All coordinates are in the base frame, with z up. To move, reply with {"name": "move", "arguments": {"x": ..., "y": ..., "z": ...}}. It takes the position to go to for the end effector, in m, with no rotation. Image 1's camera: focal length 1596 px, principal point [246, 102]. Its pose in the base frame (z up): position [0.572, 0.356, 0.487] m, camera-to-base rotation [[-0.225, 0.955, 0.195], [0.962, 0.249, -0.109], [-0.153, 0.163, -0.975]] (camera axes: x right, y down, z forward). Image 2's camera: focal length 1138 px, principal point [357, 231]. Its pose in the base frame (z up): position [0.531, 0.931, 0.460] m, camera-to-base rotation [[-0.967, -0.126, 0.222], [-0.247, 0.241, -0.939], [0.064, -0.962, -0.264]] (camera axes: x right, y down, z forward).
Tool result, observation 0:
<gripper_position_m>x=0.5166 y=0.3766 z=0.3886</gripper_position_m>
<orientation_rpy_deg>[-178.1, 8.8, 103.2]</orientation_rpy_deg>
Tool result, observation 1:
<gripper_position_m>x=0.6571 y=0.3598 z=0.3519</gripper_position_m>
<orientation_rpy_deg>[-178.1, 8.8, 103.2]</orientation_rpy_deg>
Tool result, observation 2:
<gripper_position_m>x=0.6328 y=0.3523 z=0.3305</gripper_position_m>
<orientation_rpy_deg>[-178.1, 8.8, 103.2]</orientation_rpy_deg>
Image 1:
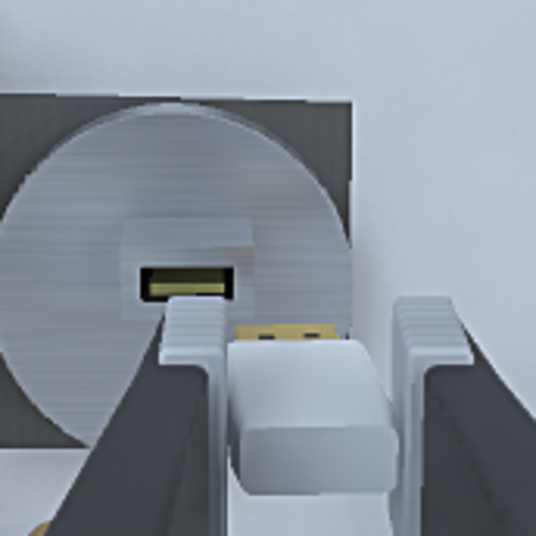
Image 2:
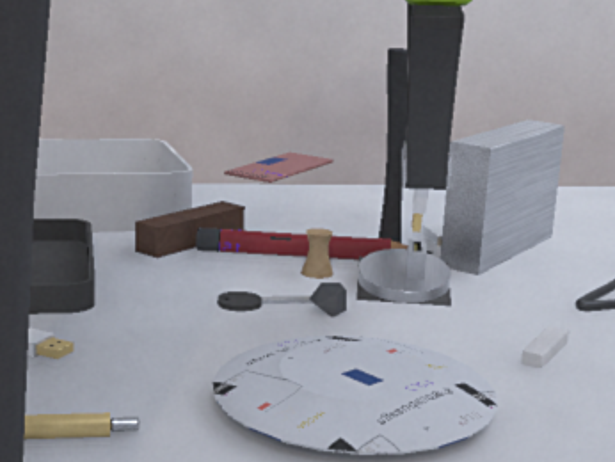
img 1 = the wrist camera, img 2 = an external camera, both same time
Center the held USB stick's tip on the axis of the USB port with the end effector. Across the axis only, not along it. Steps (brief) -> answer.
Now at x=0.6328 y=0.3523 z=0.3305
Move by x=0.0004 y=-0.0121 z=0.0021
x: 0.6328 + 0.0004 = 0.6332
y: 0.3523 - 0.0121 = 0.3402
z: 0.3305 + 0.0021 = 0.3326
Answer: {"name": "move", "arguments": {"x": 0.6332, "y": 0.3402, "z": 0.3326}}

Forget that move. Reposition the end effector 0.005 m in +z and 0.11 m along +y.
{"name": "move", "arguments": {"x": 0.6328, "y": 0.4623, "z": 0.3355}}

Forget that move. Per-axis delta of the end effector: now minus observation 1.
x=-0.0243 y=-0.0075 z=-0.0214
